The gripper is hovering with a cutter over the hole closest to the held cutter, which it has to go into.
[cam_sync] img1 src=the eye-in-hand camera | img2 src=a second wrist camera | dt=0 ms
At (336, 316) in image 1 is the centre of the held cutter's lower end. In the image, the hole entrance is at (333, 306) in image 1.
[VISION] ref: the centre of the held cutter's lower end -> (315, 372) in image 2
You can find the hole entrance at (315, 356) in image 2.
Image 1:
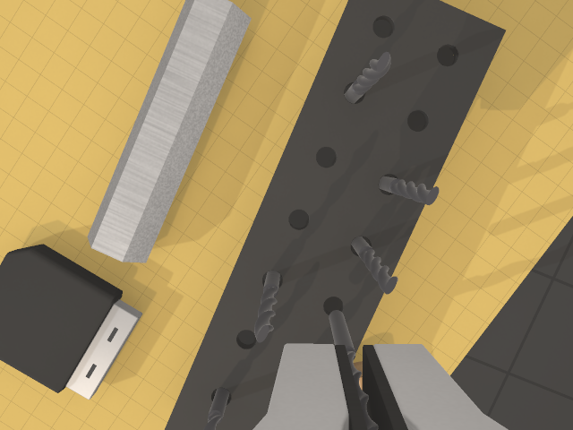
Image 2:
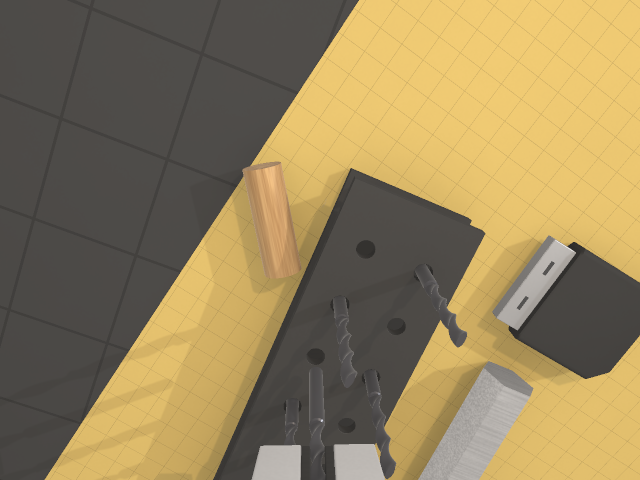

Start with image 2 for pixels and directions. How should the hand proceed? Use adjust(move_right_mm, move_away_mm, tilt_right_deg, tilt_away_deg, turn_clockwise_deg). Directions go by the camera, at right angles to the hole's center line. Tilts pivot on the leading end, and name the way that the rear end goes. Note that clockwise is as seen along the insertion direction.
adjust(0.0, 0.0, 0, 0, 0)
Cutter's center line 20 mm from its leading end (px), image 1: (343, 342)
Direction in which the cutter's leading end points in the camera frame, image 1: [0.01, -0.11, 0.99]
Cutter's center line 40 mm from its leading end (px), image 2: (317, 456)
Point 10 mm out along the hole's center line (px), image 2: (315, 372)
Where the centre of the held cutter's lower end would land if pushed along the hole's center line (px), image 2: (315, 356)
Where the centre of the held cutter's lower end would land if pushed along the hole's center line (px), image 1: (333, 306)
